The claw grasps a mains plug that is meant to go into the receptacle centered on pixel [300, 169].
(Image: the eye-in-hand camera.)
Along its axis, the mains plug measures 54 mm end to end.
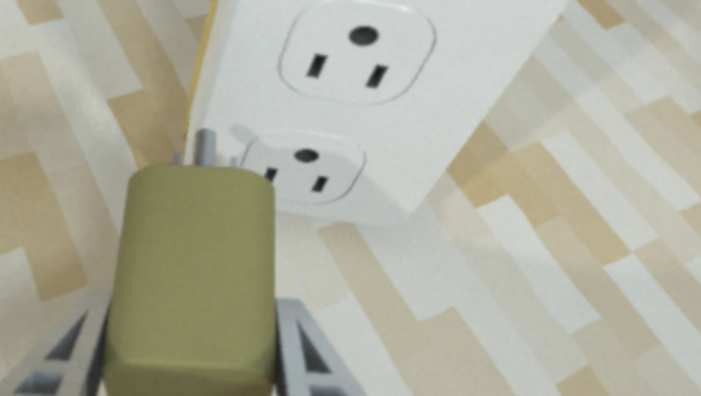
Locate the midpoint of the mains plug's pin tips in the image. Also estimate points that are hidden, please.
(205, 148)
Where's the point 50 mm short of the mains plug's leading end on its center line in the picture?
(189, 378)
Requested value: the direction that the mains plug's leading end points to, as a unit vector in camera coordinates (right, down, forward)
[0.05, -0.76, 0.64]
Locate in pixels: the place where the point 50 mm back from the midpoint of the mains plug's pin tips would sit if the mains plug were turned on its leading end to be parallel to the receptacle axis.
(181, 377)
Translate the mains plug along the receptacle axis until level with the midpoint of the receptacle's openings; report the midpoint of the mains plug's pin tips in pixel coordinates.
(208, 120)
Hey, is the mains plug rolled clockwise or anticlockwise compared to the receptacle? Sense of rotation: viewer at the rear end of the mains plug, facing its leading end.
anticlockwise
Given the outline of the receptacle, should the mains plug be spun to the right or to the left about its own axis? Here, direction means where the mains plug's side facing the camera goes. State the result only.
right
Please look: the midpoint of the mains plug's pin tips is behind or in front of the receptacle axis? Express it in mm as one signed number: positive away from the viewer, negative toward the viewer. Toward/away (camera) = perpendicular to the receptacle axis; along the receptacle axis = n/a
-17.4
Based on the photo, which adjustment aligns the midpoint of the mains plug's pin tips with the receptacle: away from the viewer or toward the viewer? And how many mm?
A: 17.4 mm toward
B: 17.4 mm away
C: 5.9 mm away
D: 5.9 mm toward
B
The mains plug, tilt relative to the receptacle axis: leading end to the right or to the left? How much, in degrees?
left, 1.6 degrees
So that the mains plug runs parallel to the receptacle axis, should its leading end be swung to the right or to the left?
right
